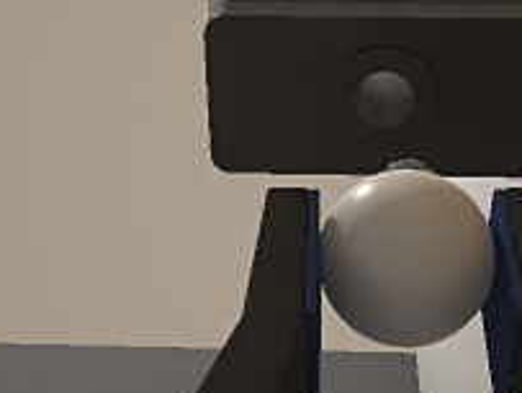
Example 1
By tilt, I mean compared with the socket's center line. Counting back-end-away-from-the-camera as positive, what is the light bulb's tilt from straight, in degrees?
-4 degrees
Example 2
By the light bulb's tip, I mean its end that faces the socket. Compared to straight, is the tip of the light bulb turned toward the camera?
No
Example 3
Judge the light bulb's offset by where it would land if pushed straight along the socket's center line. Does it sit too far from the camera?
Yes.
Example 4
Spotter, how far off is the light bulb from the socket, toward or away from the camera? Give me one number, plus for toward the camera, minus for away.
-1.7 mm
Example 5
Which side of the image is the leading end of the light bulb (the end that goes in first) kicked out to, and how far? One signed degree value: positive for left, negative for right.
-3°
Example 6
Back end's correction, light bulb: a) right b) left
a
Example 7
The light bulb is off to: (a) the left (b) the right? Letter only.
b
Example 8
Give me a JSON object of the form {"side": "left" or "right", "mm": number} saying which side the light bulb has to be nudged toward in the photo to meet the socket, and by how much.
{"side": "left", "mm": 3.8}
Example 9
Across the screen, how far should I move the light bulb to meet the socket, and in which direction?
3.8 mm to the left
